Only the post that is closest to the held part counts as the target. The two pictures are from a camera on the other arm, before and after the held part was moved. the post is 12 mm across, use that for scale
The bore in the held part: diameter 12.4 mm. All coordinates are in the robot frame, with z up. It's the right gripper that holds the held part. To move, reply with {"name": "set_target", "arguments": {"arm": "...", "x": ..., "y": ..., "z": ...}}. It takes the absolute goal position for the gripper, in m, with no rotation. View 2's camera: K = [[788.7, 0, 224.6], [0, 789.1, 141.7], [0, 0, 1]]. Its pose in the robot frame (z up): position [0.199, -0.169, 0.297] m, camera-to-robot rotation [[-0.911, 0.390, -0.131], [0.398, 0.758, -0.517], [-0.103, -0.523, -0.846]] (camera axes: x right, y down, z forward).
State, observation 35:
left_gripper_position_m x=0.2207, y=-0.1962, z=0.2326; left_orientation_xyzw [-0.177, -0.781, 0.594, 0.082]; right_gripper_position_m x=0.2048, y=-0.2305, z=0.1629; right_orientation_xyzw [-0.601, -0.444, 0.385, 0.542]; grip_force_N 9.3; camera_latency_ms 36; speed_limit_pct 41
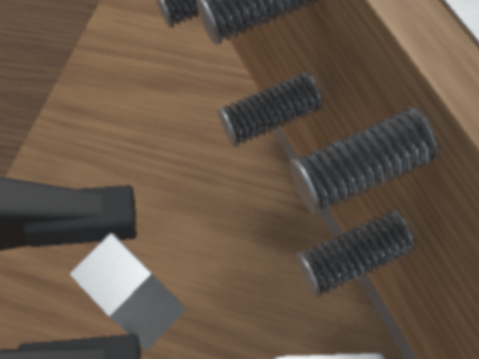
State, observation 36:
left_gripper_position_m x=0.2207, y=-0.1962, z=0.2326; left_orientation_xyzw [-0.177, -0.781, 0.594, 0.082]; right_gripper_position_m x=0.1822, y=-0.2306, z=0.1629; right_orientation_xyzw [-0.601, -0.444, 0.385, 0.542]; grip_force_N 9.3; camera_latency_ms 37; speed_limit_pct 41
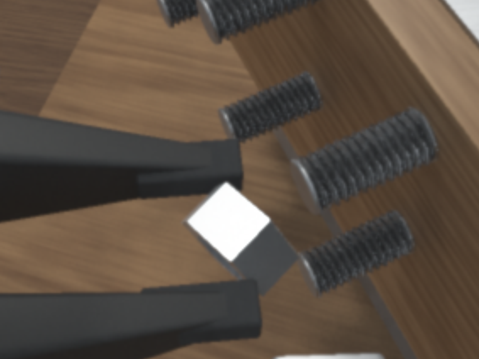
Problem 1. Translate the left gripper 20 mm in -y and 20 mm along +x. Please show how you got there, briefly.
Now at x=0.2207, y=-0.1962, z=0.2326
Move by x=0.0200, y=-0.0200, z=0.0000
x: 0.2207 + 0.0200 = 0.2407
y: -0.1962 - 0.0200 = -0.2162
z: 0.2326 + 0.0000 = 0.2326
Answer: {"name": "set_target", "arguments": {"arm": "left", "x": 0.2407, "y": -0.2162, "z": 0.2326}}
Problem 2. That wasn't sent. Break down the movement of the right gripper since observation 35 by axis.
x=-0.0226, y=-0.0001, z=0.0000
